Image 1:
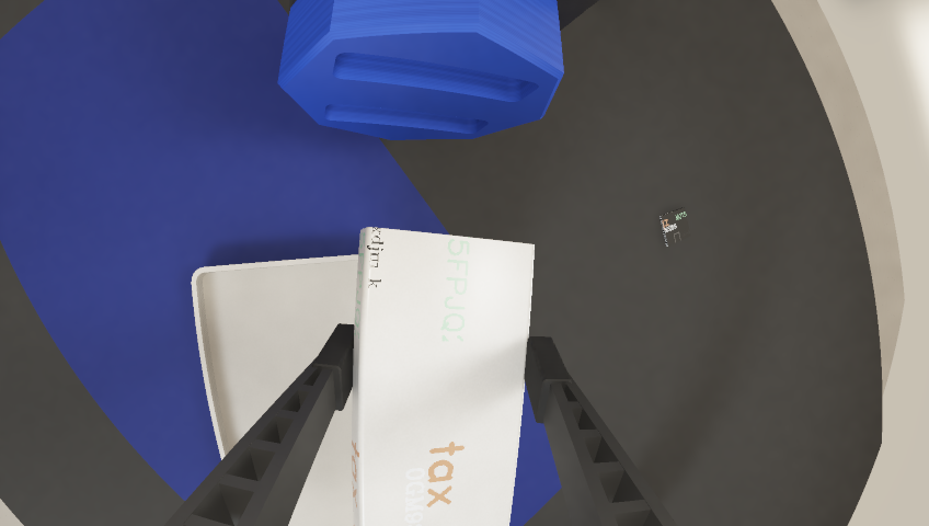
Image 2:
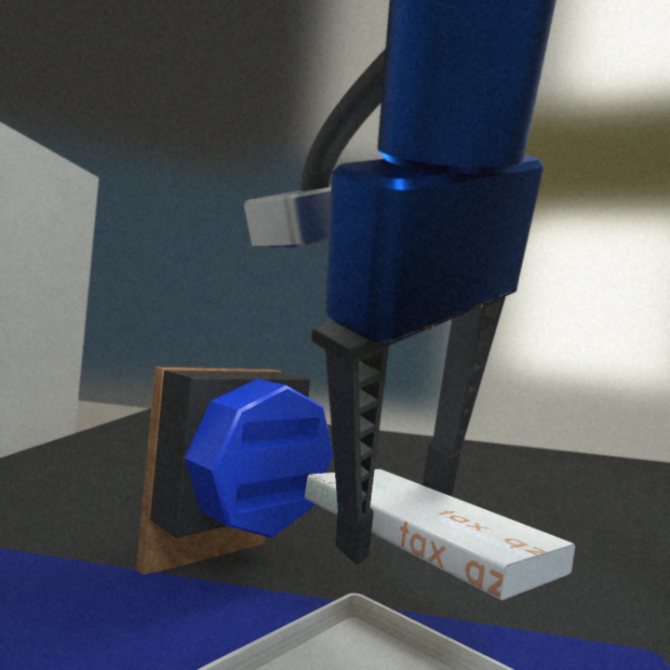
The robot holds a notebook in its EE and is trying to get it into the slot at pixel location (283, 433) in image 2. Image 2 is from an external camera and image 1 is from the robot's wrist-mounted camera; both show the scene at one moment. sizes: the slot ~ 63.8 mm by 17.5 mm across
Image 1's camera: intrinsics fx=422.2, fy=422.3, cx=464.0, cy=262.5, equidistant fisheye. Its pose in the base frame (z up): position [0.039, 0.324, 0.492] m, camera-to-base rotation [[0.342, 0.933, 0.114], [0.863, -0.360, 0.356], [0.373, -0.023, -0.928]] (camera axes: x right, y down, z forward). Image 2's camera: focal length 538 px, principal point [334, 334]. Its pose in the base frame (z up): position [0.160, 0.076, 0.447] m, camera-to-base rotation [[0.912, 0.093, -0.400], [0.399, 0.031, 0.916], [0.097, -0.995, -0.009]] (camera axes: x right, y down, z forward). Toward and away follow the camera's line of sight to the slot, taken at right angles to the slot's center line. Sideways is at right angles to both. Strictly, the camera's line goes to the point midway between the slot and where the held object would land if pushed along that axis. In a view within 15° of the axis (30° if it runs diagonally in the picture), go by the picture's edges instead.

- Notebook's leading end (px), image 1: [450, 237]
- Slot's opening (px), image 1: [438, 77]
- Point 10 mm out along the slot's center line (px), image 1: [437, 107]
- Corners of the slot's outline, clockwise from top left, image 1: [337, 51], [542, 84], [516, 103], [331, 78]
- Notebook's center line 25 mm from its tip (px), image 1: [445, 310]
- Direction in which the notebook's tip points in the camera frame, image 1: [0.06, -1.00, 0.03]
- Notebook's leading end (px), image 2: [345, 483]
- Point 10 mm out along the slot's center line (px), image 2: [293, 436]
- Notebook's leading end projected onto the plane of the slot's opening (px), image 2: [294, 463]
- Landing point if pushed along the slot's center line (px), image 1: [451, 107]
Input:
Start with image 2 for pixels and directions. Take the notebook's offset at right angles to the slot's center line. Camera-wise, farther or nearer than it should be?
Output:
Farther
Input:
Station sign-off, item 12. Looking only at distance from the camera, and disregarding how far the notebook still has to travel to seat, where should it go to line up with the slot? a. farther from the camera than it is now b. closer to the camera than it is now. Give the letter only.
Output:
b
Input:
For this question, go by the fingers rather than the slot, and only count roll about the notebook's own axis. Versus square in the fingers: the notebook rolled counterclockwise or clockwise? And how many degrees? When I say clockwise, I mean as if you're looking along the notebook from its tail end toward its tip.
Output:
23 degrees clockwise
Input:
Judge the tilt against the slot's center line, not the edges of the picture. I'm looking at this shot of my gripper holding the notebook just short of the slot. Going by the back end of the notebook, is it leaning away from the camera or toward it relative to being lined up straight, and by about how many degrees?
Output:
Toward the camera, 3°
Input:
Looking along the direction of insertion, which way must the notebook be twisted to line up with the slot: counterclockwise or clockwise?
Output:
counterclockwise
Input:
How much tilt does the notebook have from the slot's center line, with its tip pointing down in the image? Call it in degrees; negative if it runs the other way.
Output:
-2
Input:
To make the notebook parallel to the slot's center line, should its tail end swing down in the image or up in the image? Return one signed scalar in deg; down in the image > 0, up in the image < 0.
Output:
-2
